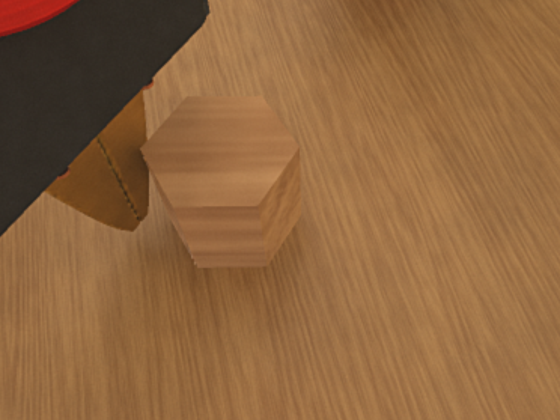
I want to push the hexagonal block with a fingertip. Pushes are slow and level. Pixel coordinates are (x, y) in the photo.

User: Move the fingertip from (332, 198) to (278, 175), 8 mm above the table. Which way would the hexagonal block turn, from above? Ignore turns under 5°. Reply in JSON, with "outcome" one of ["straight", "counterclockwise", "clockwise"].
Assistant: {"outcome": "counterclockwise"}

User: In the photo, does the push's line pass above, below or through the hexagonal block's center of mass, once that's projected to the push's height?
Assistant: Above it

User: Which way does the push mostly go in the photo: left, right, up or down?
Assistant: left
